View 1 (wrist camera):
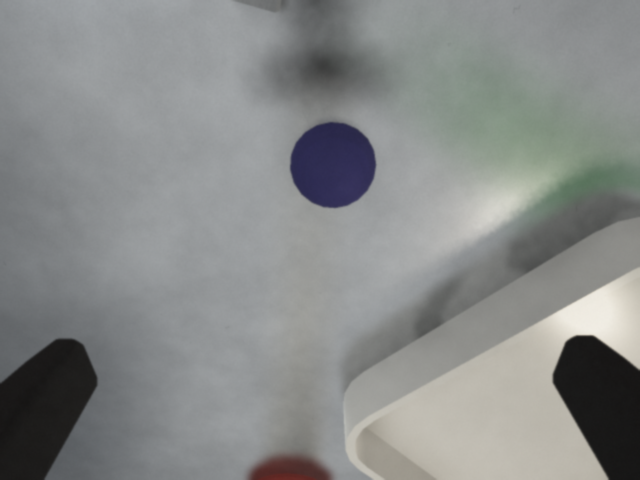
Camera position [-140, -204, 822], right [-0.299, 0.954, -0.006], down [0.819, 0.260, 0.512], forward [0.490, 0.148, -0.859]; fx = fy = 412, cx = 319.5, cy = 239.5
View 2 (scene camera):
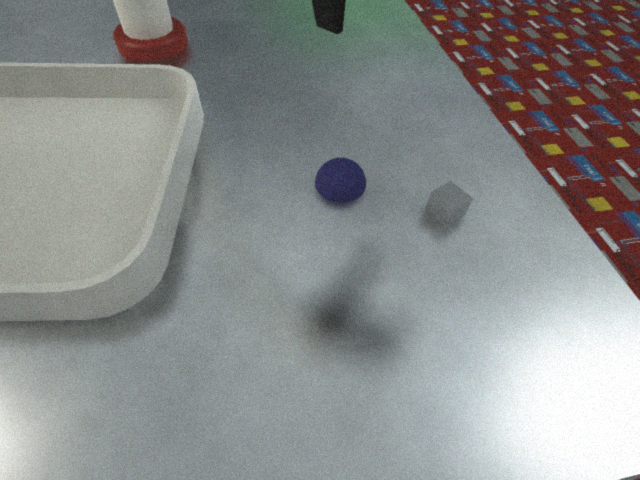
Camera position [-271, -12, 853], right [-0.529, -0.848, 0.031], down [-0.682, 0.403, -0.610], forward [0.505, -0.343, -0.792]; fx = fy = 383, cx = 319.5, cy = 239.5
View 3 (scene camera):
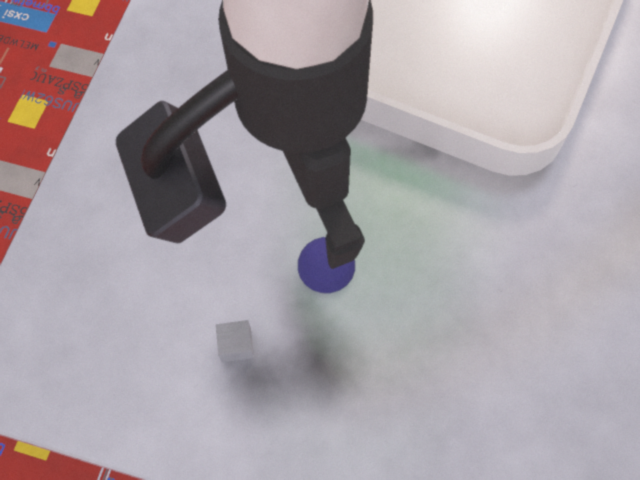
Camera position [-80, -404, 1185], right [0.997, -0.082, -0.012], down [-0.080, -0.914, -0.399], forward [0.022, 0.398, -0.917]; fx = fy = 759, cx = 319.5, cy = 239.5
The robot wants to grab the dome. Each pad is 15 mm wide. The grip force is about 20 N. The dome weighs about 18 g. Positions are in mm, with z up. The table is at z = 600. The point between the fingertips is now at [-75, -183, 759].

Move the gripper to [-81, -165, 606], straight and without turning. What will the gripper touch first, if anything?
Nothing

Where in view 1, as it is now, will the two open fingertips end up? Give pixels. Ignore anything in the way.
[265, 142] and [454, 140]

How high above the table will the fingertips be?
6 mm

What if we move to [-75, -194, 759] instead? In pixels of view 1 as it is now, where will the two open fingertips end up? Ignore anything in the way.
[38, 351] and [514, 347]
